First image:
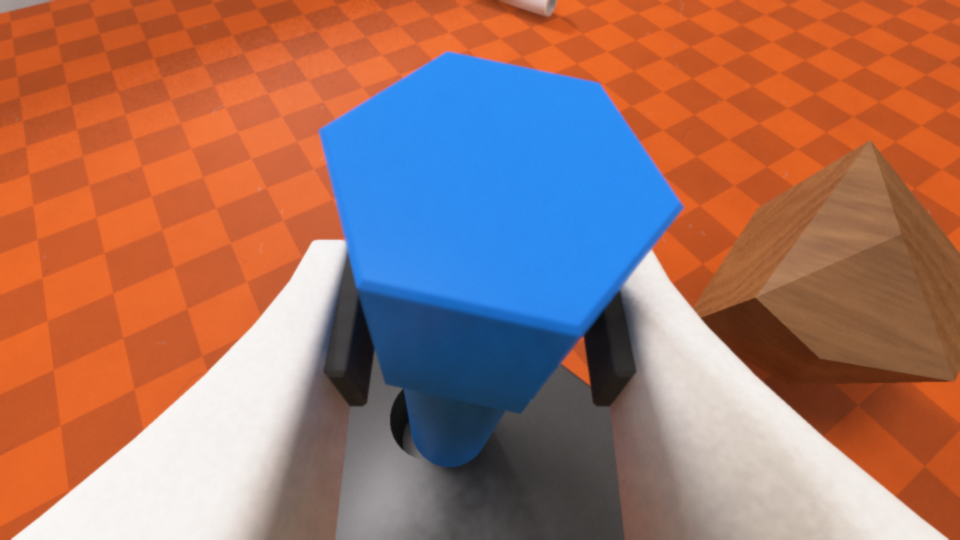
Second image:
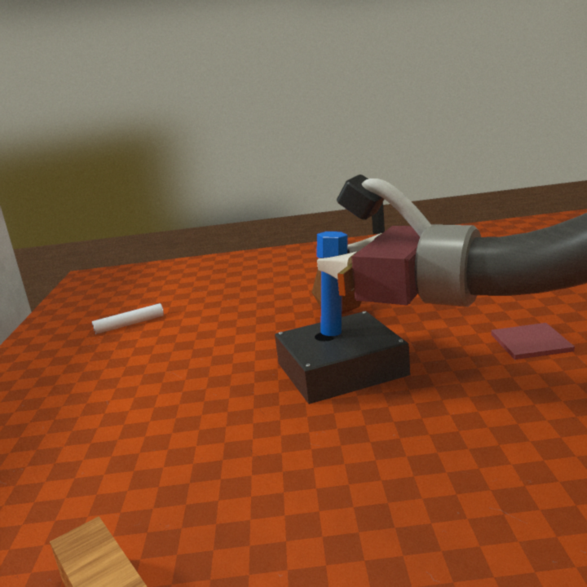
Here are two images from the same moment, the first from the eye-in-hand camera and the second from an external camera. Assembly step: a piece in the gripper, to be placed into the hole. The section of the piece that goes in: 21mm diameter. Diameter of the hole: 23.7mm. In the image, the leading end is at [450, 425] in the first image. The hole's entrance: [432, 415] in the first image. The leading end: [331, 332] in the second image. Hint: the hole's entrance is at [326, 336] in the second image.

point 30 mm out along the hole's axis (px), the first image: [420, 377]
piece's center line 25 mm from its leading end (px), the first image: [454, 402]
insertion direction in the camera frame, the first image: [0.00, 0.55, 0.83]
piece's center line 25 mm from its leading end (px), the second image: [331, 309]
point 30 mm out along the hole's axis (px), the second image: [323, 309]
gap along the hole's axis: 2.7 mm
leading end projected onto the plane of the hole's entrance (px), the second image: [331, 334]
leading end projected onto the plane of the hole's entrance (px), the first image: [450, 428]

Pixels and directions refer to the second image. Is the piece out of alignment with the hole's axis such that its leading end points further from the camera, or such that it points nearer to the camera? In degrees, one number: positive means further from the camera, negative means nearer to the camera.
-3

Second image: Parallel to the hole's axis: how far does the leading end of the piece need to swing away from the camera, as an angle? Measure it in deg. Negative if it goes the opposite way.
3

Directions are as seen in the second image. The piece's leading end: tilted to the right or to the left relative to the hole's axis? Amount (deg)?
6 degrees left

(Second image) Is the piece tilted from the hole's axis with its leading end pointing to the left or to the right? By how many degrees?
6 degrees left

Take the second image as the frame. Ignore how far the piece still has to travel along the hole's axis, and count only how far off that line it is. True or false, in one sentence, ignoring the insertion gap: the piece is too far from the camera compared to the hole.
True, it is too far from the camera.

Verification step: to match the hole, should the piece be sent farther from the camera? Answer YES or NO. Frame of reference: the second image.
NO

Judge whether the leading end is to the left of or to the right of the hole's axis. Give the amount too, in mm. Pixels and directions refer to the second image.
5.6 mm right

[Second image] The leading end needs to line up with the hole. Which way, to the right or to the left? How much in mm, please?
5.6 mm left

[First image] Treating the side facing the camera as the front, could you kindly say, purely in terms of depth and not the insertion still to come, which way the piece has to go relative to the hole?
Toward the back

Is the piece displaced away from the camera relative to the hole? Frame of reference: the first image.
No
